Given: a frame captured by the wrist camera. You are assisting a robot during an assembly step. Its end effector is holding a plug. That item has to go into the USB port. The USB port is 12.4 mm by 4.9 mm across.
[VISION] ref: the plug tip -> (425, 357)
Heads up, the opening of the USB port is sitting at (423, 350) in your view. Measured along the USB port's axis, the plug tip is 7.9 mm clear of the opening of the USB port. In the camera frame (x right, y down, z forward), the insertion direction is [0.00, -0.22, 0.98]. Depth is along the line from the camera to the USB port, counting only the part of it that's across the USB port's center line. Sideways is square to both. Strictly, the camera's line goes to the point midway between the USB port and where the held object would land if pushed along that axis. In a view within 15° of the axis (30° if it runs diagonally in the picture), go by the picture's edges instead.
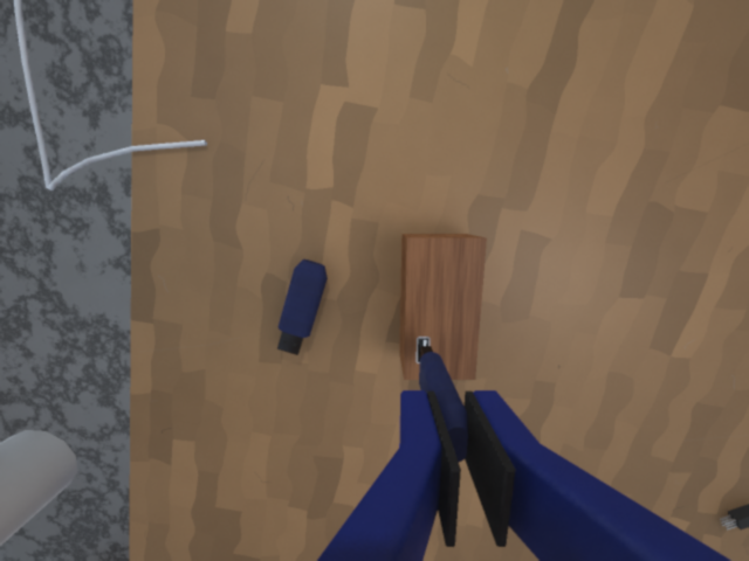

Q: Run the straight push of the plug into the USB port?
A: Yes. It's lined up and straight, so slide it straight in.

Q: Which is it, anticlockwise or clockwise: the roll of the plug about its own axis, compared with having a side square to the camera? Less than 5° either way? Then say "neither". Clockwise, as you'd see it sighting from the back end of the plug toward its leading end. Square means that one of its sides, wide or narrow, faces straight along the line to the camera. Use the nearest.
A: clockwise

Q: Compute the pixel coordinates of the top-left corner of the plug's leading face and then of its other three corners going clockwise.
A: (420, 345), (431, 345), (429, 369), (420, 369)

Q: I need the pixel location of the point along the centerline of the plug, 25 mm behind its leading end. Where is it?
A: (436, 389)

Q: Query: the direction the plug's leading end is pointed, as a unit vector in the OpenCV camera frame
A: [0.00, -0.22, 0.98]

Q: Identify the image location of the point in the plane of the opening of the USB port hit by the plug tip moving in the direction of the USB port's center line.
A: (422, 350)

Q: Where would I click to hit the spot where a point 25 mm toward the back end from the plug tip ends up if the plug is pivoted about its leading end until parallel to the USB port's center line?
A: (436, 389)
